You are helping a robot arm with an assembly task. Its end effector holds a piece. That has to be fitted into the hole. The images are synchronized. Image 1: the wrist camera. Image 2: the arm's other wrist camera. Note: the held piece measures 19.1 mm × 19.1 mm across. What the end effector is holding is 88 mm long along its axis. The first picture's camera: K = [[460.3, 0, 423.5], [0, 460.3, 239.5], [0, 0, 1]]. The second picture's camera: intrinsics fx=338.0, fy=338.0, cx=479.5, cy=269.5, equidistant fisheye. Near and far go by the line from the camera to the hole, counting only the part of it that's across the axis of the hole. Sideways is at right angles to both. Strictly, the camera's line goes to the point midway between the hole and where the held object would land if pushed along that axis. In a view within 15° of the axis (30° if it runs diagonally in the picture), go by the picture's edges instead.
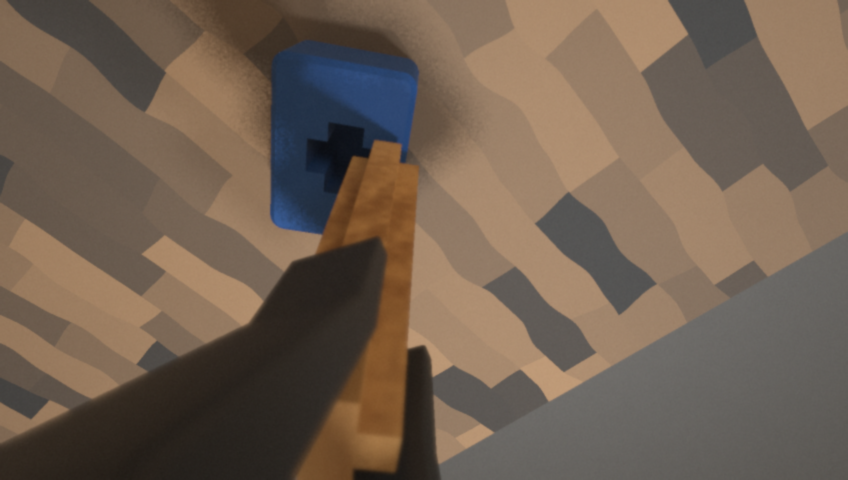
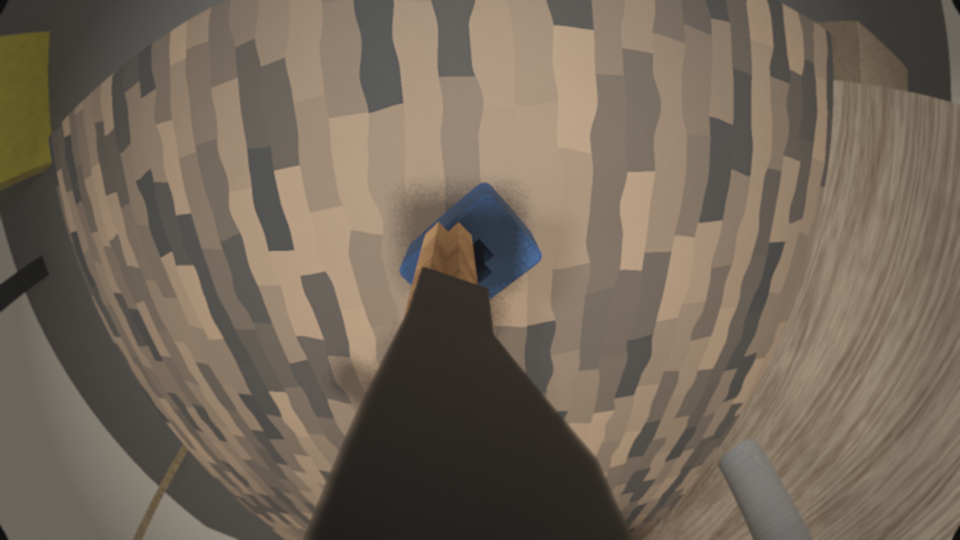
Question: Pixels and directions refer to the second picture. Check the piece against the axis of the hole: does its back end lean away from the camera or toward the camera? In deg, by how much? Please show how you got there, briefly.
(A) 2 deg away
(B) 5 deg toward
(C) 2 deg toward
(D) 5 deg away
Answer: Tip at (448, 243)
20 mm back along its center line: (446, 263)
If it were straight, that would be at (445, 264)
The difference has a component of 1.7 px toward the camera
At about 2.52 px/mm, that's 1.7 / 2.52 = 0.7 mm
Its back end leans asin(0.7 / 20) = 2° that way, so its tip points away from the camera
So: C

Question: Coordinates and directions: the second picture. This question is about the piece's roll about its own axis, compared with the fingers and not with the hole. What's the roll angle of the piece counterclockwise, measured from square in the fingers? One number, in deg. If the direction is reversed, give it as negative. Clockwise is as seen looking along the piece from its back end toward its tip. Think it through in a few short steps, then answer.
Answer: Across its tip, its midline runs from (431, 228) to (464, 259)
Square in the fingers, that would run from (426, 236) to (469, 251)
So it's rolled about 27° clockwise
So: -27

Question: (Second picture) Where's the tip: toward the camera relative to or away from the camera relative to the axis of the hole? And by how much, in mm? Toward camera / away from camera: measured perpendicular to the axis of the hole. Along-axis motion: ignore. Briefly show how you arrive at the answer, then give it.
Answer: The second picture: tip at (448, 243), hole at (467, 262)
The first picture: tip at (384, 173), hole at (343, 161)
Let g be the gap along the axis, d the offset away from the second picture's camera, and s the offset to the right in the second picture
s ≈ -8.8 mm
In the second picture it looks -7.6 mm out along the axis: 0.42 g + 0.9 d + 0.06 s = -7.6
In the first picture it looks -2.2 mm out along the axis: 0.38 g - 0.44 d + 0.81 s = -2.2
Solving: g = 2.5 mm, d = -9.0 mm
So: toward, 9.0 mm
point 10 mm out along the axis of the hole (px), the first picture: (337, 173)
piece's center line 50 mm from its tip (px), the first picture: (362, 275)
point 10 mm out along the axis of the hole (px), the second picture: (467, 272)
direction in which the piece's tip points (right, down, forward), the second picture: [-0.06, -0.41, 0.91]
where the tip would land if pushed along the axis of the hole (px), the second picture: (448, 241)
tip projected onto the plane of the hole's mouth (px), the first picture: (385, 169)
